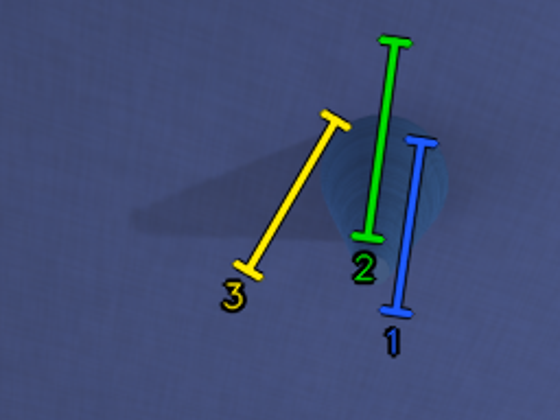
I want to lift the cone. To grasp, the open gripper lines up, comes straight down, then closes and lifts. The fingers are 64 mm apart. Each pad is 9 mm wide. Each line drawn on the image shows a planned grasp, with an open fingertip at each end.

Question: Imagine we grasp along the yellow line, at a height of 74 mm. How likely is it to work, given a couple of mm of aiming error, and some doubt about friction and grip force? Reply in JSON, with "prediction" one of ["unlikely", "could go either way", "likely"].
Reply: {"prediction": "unlikely"}
